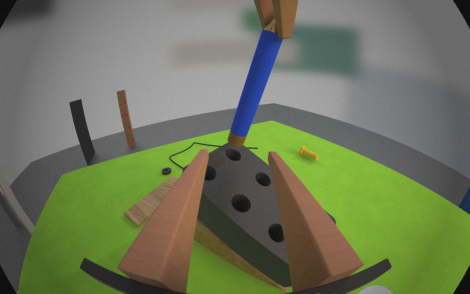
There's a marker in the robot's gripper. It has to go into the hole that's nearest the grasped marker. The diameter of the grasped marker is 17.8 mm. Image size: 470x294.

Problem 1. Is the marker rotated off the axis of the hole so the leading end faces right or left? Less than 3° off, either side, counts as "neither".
right
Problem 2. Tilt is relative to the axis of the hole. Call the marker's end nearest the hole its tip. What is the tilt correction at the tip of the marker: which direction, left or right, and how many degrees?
Left, 5°
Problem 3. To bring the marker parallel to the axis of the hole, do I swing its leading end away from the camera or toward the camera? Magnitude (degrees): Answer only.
away, 1°
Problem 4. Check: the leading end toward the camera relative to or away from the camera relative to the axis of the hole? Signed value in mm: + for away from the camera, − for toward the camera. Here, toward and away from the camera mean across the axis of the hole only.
2.2
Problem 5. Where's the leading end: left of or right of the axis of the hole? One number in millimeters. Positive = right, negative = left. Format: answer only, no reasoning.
-3.9
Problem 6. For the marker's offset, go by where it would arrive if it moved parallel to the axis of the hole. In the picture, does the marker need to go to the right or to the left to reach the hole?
It needs to go to the right.
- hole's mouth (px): [233, 154]
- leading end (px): [235, 141]
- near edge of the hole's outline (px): [231, 159]
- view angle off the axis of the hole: 49°
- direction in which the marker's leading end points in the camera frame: [-0.26, 0.75, 0.60]
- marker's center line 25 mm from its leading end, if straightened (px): [244, 123]
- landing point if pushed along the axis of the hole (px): [230, 152]
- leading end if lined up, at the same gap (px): [238, 144]
